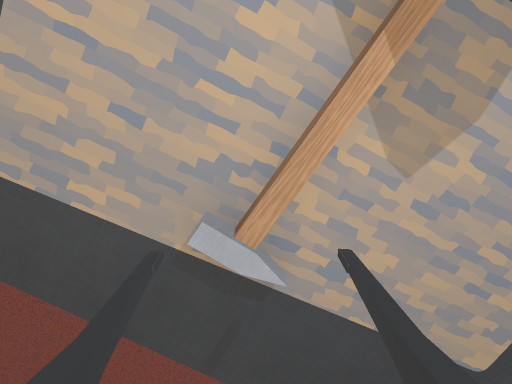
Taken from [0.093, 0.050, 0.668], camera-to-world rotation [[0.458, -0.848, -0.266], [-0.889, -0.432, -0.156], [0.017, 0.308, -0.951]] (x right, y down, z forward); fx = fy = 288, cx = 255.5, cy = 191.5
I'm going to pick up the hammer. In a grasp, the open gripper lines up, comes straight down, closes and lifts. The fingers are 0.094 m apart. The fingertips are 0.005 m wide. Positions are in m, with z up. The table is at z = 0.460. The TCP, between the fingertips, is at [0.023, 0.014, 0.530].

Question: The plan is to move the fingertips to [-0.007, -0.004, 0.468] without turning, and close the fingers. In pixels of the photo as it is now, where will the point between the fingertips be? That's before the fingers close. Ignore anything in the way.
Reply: [253, 251]

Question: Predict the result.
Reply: It's held firmly, and lifts cleanly.

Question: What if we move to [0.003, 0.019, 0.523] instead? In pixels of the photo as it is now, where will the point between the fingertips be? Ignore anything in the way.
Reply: [228, 270]

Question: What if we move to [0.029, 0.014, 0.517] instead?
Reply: [255, 233]

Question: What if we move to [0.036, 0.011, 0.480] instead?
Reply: [263, 203]

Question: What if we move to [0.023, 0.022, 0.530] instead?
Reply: [236, 246]

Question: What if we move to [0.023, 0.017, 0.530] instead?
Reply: [246, 250]

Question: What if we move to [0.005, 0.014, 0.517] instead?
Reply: [237, 265]
